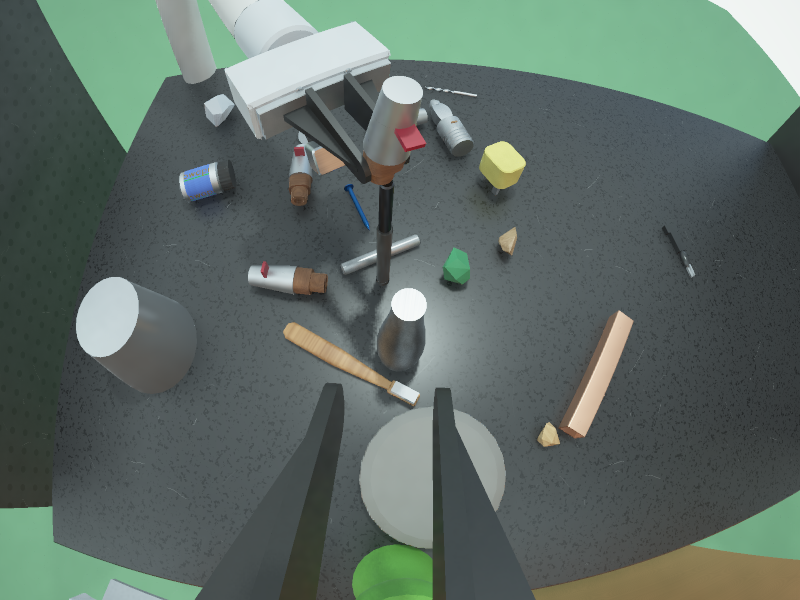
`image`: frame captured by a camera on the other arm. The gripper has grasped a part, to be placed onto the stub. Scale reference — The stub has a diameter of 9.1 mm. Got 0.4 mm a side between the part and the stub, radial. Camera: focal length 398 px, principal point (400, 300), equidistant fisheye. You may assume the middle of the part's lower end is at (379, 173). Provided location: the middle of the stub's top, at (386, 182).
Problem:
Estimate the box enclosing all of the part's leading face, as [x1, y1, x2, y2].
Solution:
[365, 161, 394, 185]

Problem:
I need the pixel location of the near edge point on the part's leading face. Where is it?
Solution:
(379, 185)

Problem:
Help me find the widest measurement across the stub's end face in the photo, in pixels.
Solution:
12 px

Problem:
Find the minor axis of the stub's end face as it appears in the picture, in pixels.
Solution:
9 px

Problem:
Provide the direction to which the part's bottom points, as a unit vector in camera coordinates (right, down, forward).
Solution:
[-0.19, 0.26, 0.95]

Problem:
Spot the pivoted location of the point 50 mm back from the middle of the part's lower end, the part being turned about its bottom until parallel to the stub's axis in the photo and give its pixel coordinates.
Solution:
(381, 108)

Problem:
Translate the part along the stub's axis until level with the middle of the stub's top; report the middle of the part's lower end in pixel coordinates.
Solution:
(379, 181)

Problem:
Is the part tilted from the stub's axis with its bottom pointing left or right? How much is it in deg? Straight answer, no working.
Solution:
Left, 7°

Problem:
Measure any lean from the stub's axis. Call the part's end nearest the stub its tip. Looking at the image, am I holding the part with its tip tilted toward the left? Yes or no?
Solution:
Yes

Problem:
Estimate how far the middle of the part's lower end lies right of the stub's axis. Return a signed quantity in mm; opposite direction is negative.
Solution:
-4.3

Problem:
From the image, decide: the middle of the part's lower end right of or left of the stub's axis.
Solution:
Left

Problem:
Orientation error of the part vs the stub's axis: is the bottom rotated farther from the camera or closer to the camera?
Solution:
Farther

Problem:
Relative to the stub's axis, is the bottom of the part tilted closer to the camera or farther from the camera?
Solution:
Farther
